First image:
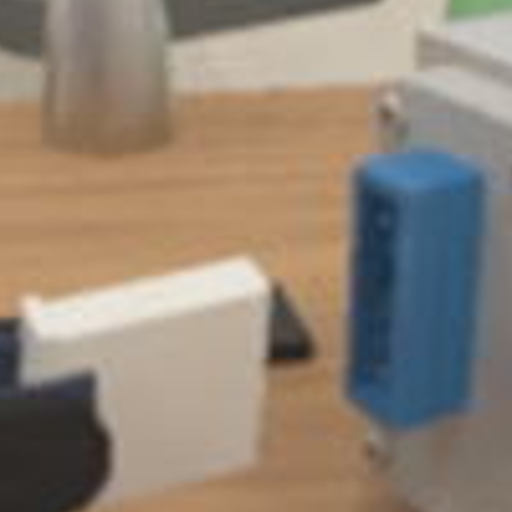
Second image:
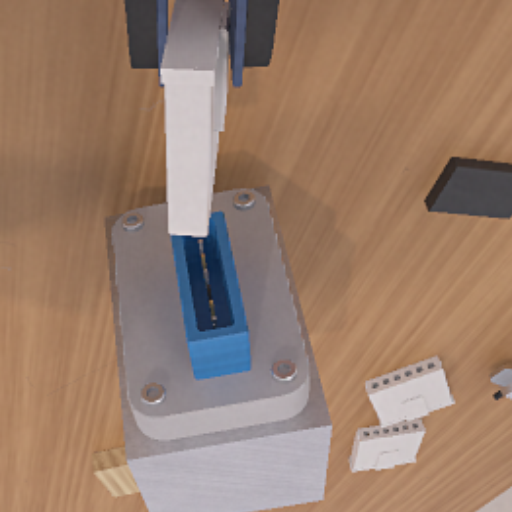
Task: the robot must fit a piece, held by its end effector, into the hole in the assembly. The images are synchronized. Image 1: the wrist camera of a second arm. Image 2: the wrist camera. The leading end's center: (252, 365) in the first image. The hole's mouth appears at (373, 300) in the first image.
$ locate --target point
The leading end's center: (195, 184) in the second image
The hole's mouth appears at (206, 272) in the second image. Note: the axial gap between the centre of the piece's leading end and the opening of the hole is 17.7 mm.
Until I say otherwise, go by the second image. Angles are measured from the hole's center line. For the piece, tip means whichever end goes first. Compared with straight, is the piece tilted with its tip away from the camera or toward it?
It's tilted with its tip toward the camera.

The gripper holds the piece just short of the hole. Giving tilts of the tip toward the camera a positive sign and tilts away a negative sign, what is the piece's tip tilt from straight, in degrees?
+4°

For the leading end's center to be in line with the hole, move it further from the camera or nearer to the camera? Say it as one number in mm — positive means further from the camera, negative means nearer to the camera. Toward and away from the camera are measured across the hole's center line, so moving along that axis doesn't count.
-4.5

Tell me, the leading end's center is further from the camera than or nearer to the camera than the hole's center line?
Further

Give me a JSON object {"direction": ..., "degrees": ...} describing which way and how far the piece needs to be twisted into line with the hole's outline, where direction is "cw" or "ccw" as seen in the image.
{"direction": "ccw", "degrees": 12}

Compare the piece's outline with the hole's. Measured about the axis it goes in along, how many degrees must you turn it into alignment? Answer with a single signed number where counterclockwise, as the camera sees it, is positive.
+12 degrees

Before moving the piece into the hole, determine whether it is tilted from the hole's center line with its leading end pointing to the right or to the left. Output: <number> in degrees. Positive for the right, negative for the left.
-8

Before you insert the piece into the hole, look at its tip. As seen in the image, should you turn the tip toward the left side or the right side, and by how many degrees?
The right side, 8 degrees

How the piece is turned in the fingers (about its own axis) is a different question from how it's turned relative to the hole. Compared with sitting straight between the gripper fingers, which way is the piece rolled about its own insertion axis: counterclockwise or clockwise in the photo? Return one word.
clockwise
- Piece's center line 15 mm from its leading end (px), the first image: (137, 394)
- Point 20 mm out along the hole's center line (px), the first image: (239, 337)
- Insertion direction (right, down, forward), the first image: [0.90, -0.19, 0.39]
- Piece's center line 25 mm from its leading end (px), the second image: (196, 35)
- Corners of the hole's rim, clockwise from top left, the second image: (180, 225), (214, 218), (235, 325), (197, 332)
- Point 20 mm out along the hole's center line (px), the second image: (194, 191)
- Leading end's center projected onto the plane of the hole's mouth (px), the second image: (205, 256)
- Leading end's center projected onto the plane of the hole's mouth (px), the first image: (370, 331)
